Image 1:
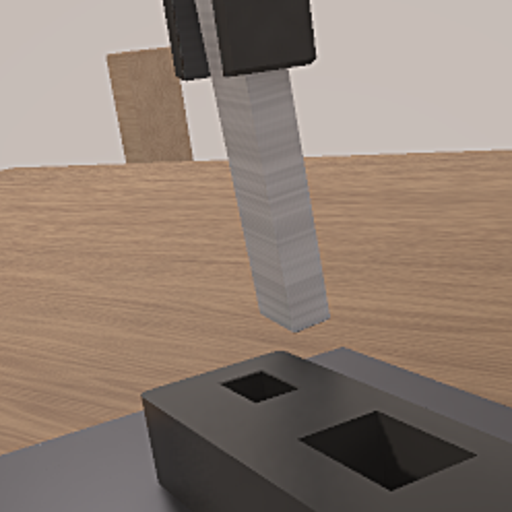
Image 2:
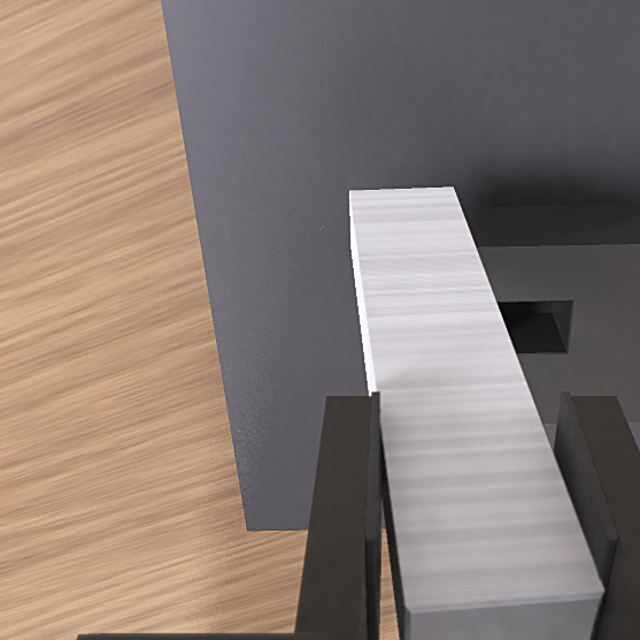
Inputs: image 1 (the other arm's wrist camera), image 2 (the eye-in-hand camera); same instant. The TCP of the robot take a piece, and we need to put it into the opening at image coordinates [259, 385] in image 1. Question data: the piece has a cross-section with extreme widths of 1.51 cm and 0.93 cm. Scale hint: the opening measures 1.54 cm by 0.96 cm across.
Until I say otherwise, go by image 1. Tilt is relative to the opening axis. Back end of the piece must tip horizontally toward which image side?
Right

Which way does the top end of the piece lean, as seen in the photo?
Left

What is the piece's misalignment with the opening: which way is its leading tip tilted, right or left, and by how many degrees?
Right, 3 degrees

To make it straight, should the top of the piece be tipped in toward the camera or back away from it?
It should be tipped 8 degrees back away from the camera.

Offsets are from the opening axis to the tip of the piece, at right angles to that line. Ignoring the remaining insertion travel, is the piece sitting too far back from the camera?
Yes.

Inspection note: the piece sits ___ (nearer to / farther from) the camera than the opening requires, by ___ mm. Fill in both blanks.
Farther from, 27.7 mm

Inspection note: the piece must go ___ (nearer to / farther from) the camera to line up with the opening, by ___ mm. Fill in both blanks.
Nearer to, 27.7 mm

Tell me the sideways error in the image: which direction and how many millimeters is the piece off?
Right, 9.3 mm

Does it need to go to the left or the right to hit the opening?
left

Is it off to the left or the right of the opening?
right
